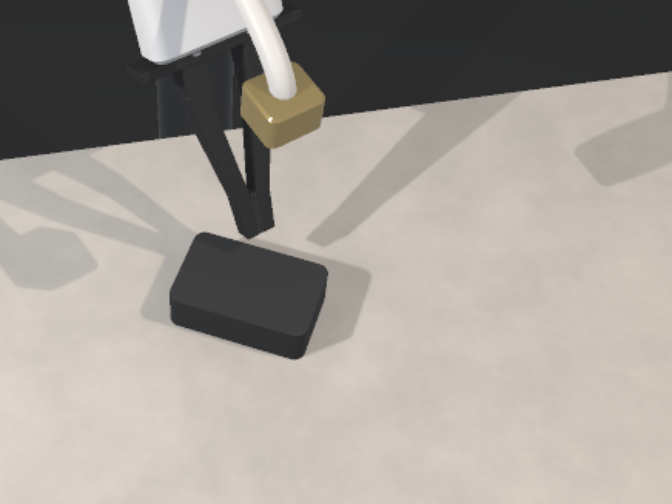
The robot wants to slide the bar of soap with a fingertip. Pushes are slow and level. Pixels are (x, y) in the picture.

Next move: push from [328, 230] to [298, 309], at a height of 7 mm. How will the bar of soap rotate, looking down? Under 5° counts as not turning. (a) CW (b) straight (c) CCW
a

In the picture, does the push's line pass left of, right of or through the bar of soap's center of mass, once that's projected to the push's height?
Right of it
